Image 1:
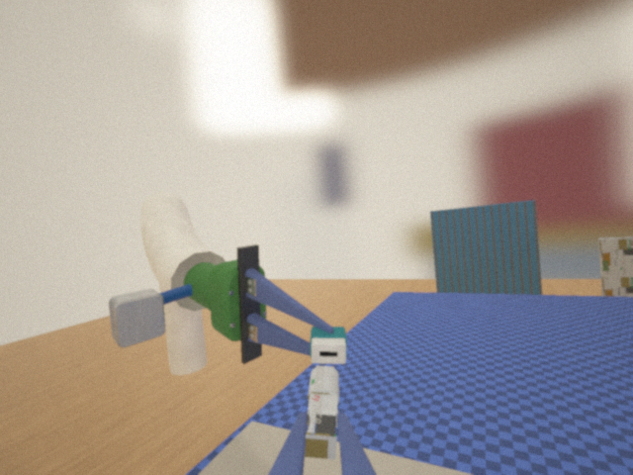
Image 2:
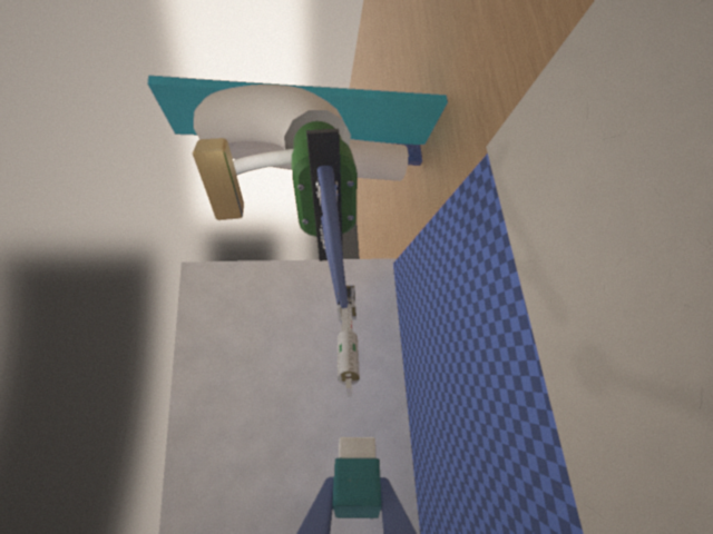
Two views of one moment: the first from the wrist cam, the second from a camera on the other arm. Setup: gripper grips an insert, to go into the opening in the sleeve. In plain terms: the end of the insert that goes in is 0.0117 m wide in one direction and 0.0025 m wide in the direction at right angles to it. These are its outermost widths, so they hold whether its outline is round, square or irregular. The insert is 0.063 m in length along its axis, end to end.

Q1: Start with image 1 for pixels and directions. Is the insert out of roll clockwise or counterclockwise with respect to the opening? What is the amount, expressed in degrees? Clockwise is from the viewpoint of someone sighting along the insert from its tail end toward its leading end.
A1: clockwise, 2 degrees
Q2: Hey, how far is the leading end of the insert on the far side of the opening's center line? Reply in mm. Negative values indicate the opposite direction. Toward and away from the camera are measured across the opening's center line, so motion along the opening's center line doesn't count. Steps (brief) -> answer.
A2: Image 1: leading end at (325,368), opening at (328,354)
Image 2: leading end at (349,392), opening at (357,446)
Let g be the gap along the axis, d the offset away from image 1's camera, and s the offset to the right in image 1
s ≈ -2.7 mm
In image 1 it looks 8.4 mm out along the axis: 0.51 g + 0.86 d + 0.01 s = 8.4
In image 2 it looks 23.5 mm out along the axis: 0.96 g - 0.01 d - 0.28 s = 23.5
Solving: g = 23.6 mm, d = -4.2 mm
=> -4.2
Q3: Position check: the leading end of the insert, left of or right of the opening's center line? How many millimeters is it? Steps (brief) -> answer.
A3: Leading end at (325,368), opening at (328,354)
Gap along the axis ≈ 23.6 mm
Pushed straight in, it lands at (324,348)
Its miss has a component of 3.6 px left
Scale that way ≈ 1.37 px/mm
Offset = 3.6 / 1.37 = 2.6 mm
=> left, 2.6 mm
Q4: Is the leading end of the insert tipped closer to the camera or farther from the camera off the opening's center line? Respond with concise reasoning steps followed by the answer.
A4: If it were straight, the insert would be seen about 33° from end-on
It's seen about 30° from end-on
Its tail end leans 33 - 30 = 3° closer to the camera, so its leading end points farther from the camera
=> farther
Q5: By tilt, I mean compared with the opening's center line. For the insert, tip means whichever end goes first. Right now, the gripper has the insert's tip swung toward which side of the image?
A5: Right
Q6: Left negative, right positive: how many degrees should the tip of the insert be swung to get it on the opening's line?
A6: -2°
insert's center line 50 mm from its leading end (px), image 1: (322,424)
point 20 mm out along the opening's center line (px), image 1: (329,370)
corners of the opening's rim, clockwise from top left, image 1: (319,351), (337,351), (337,356), (319,356)
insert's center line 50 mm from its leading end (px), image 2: (346,310)
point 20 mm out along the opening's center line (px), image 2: (357,402)
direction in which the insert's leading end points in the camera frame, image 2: [0.04, 0.74, -0.67]
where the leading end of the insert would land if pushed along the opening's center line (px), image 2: (347,443)
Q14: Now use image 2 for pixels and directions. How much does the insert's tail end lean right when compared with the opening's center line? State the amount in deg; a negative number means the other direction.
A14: -3
